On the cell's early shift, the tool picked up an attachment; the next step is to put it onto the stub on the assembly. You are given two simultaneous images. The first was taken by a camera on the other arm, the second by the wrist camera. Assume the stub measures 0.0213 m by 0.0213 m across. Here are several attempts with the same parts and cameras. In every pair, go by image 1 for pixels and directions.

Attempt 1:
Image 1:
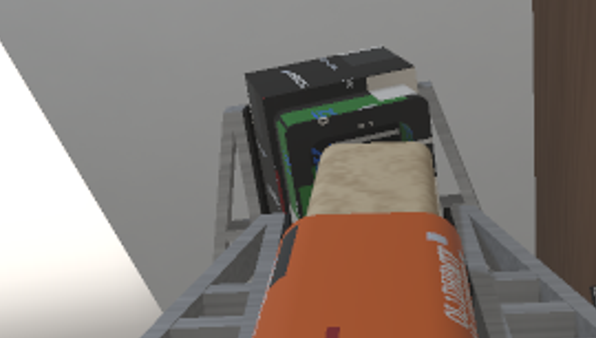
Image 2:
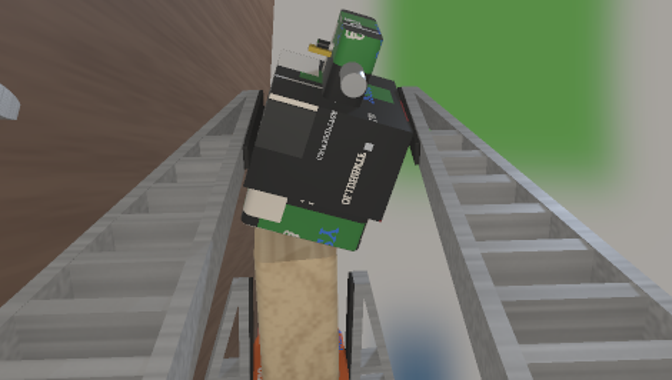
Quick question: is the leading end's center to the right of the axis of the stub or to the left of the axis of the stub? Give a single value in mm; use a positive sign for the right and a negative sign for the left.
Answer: -2.2
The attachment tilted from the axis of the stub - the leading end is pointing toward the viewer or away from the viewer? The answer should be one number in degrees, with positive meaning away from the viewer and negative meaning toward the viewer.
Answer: -1
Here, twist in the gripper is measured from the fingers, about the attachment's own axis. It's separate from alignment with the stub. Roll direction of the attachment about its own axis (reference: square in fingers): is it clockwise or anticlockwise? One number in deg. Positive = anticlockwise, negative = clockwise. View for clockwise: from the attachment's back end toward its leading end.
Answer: 0
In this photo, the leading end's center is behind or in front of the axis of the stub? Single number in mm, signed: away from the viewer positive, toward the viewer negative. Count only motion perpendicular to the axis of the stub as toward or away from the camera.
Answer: 0.2
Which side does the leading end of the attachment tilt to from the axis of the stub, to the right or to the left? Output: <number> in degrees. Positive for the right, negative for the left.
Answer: 18
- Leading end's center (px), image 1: [367, 180]
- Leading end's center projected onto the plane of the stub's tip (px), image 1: [365, 195]

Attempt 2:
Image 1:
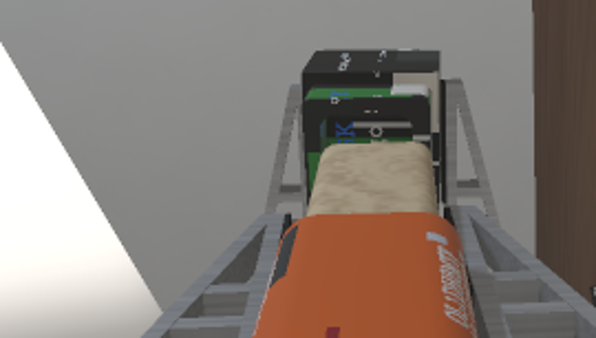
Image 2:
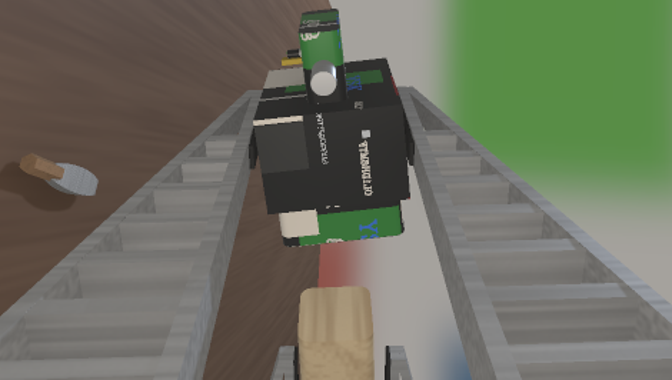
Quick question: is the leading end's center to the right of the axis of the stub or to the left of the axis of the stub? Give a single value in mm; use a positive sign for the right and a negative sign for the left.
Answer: -2.8
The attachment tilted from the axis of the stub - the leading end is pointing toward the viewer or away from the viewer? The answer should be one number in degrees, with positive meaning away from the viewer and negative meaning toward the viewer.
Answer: 2
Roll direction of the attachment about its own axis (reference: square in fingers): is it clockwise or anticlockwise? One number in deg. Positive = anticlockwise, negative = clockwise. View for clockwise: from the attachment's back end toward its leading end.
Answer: 0
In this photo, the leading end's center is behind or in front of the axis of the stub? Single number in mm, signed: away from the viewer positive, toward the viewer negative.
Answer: 5.5
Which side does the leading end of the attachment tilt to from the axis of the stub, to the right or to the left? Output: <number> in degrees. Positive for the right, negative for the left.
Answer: -4
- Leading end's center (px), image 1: [366, 159]
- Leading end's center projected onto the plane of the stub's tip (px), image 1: [361, 220]

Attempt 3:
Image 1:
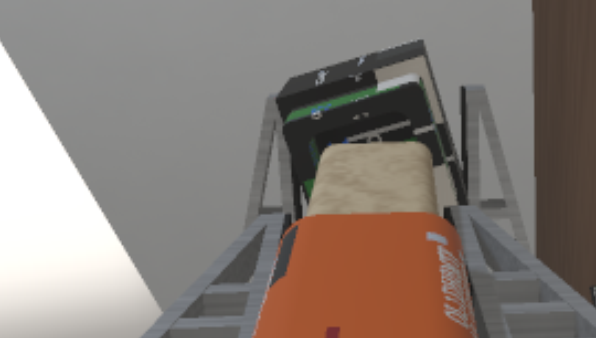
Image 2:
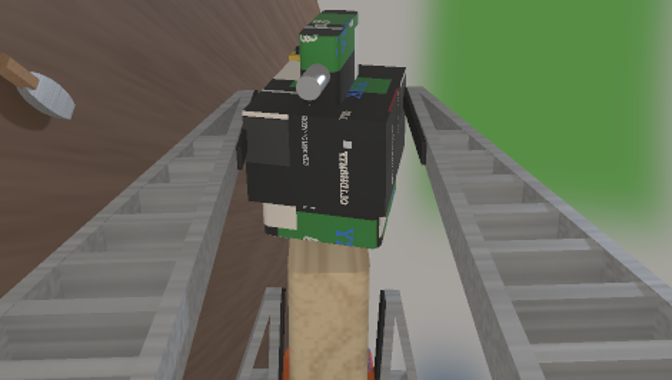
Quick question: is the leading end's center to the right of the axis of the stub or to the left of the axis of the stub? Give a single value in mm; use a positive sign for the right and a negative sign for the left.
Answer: -1.6
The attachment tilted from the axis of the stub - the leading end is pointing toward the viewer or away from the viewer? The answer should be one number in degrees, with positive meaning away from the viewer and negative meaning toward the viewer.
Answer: -2
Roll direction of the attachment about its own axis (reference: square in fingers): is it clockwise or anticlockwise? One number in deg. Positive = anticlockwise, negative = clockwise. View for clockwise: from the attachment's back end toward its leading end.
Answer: -14
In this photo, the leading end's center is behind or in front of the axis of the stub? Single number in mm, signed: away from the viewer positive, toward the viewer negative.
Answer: -1.0
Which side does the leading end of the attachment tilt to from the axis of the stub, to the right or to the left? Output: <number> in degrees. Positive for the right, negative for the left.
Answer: -1
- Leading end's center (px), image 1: [371, 171]
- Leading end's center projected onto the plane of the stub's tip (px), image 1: [369, 190]

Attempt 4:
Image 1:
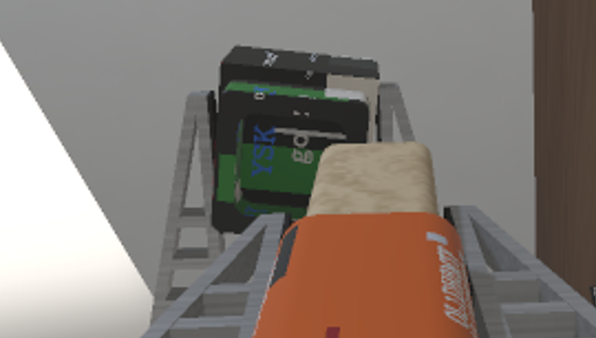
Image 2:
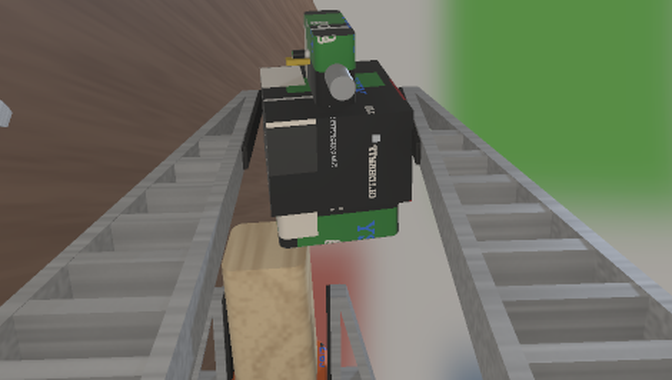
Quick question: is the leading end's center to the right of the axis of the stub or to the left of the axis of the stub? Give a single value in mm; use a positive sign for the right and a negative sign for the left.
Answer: -18.0
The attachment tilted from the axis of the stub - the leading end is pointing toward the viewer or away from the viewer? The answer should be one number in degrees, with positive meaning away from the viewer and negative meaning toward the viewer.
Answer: -3
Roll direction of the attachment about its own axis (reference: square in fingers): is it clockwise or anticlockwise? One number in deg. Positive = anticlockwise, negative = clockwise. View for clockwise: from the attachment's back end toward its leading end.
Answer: 8
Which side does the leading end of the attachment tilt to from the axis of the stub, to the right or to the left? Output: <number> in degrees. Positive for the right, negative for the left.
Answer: 2
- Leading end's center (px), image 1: [289, 169]
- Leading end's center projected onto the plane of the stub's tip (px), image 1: [285, 181]

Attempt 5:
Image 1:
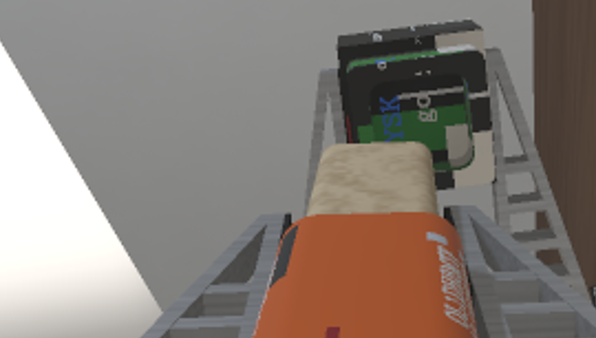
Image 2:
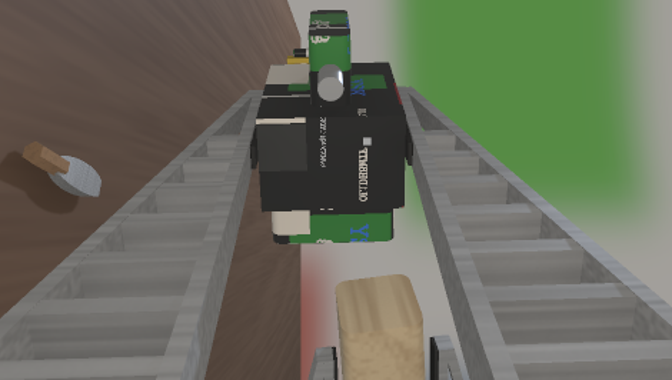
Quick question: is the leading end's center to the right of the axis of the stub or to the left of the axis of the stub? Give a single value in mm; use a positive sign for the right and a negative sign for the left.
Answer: 9.5
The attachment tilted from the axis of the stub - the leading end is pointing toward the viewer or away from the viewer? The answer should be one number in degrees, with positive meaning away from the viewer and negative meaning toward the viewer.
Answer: -4
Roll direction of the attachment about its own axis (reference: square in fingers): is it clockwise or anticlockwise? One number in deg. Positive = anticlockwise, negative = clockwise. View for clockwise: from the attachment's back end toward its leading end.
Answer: 0
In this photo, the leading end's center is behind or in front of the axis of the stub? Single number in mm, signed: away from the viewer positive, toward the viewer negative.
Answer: -6.1
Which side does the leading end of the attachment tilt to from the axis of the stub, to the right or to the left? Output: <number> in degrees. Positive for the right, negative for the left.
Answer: 3
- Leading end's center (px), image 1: [422, 126]
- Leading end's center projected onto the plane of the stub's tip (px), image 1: [426, 164]

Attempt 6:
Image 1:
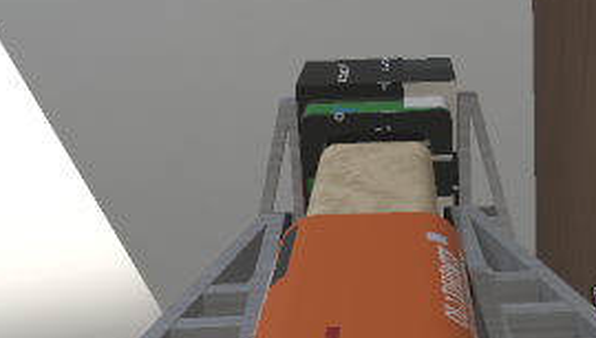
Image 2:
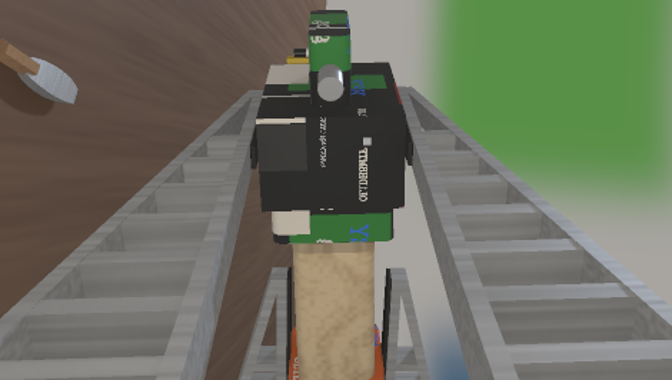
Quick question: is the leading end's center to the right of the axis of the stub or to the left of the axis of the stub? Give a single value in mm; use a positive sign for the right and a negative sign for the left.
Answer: 0.0
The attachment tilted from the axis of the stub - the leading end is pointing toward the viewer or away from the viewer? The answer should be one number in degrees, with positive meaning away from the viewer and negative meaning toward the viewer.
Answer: 0
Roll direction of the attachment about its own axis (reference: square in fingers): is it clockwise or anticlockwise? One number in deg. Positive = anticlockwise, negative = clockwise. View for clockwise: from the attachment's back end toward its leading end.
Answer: 0
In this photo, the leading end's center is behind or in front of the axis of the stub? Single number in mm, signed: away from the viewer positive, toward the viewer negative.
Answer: 0.0
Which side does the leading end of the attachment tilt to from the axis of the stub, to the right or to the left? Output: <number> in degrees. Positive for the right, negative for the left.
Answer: 0
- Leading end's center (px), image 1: [377, 184]
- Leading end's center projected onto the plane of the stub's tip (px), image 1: [377, 195]
